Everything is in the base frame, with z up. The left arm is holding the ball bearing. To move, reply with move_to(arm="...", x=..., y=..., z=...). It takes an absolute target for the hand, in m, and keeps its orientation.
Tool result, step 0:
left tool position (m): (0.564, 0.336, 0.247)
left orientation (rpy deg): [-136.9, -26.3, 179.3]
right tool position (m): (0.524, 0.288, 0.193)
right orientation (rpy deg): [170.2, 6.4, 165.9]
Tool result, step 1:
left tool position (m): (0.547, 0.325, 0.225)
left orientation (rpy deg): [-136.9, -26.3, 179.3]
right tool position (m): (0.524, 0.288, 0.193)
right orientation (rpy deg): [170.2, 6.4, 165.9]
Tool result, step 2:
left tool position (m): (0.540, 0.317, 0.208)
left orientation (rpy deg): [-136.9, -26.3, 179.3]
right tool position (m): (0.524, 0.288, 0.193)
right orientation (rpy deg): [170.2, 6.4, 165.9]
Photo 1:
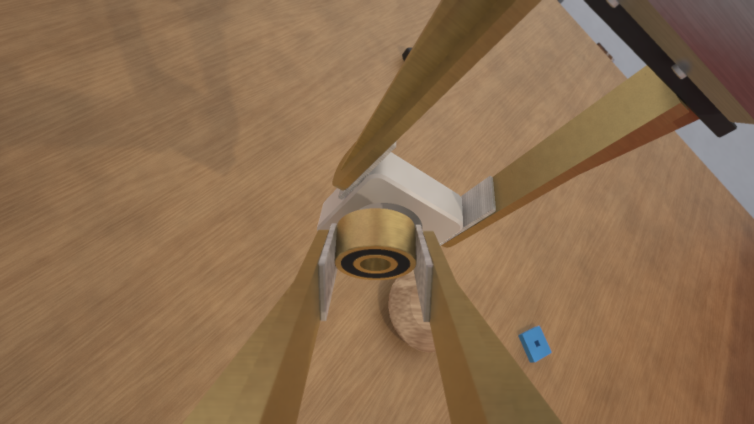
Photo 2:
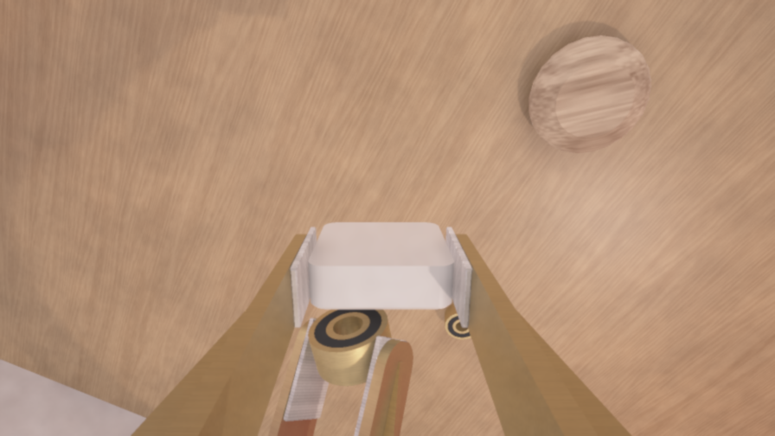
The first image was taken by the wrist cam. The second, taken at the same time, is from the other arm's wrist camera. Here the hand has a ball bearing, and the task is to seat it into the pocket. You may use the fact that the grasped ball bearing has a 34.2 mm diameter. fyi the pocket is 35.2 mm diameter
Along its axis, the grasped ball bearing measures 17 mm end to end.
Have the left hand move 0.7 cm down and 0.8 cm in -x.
move_to(arm="left", x=0.532, y=0.317, z=0.201)
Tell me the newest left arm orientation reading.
[-136.9, -26.3, 179.3]
